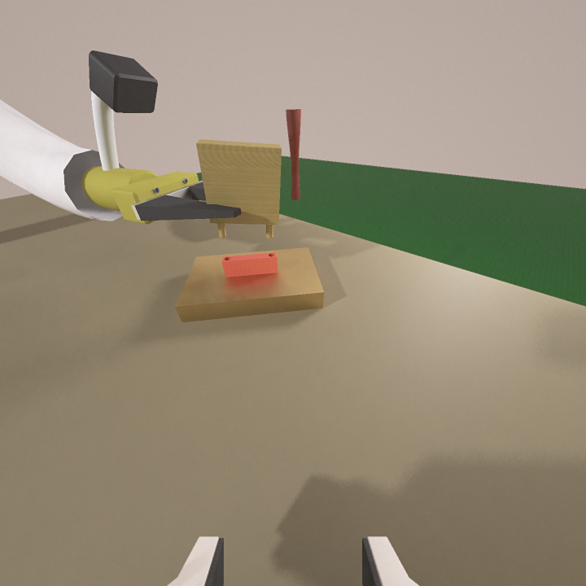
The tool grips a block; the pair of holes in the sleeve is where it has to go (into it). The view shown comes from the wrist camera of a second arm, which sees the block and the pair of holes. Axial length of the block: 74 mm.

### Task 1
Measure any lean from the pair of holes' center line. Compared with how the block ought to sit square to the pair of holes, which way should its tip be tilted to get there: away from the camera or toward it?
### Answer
Toward it
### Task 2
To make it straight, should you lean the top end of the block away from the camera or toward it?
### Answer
away
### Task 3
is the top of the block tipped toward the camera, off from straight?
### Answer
yes
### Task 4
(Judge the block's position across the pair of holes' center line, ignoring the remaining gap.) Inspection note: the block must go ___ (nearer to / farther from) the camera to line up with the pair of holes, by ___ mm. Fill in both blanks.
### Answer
Nearer to, 3.8 mm
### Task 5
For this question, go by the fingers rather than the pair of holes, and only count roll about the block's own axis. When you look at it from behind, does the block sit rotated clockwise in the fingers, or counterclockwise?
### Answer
counterclockwise
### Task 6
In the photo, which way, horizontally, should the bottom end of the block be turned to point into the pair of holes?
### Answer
Right
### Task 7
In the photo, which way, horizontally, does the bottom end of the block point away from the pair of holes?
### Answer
Left
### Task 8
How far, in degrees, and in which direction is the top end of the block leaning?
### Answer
5.2° to the right
